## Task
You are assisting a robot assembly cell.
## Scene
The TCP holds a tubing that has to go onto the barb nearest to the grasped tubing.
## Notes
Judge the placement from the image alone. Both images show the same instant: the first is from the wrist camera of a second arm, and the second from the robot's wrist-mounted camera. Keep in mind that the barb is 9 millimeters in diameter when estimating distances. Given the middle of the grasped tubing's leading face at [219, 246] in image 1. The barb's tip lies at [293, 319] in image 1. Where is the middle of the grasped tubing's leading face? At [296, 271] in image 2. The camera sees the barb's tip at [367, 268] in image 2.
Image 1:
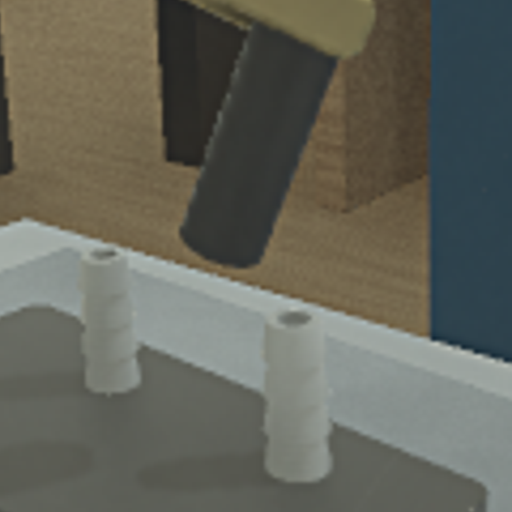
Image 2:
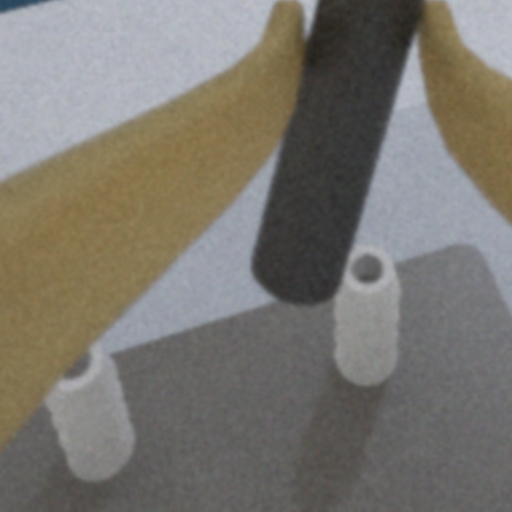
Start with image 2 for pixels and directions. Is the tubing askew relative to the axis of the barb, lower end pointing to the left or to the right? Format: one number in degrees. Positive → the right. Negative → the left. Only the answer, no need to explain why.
-14.5
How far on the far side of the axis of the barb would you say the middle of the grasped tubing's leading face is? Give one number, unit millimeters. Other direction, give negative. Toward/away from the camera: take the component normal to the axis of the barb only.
-5.4
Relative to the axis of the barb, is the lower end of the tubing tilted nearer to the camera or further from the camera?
nearer
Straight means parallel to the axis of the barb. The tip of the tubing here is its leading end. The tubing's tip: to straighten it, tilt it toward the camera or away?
Away, by 16.0°.
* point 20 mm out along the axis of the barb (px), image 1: [288, 173]
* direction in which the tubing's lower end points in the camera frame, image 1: [-0.28, 0.88, 0.38]
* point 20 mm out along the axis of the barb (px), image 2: [367, 173]
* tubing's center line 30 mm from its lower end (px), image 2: [353, 62]
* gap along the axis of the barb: 8.6 mm
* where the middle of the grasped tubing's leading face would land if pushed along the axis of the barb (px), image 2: [298, 310]
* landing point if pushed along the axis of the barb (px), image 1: [222, 305]
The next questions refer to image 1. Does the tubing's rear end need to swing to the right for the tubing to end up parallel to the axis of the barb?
no
